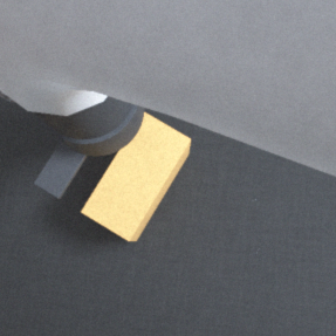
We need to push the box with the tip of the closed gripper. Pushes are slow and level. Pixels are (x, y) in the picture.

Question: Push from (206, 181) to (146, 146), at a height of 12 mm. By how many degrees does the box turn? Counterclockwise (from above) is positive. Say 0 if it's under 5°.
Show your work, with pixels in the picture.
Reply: In the picture, it goes mostly left.
The center of mass is at (139, 180).
The push's line passes above the center of mass.
Pushing left, above the center of mass, turns it counterclockwise.
Answer: 41
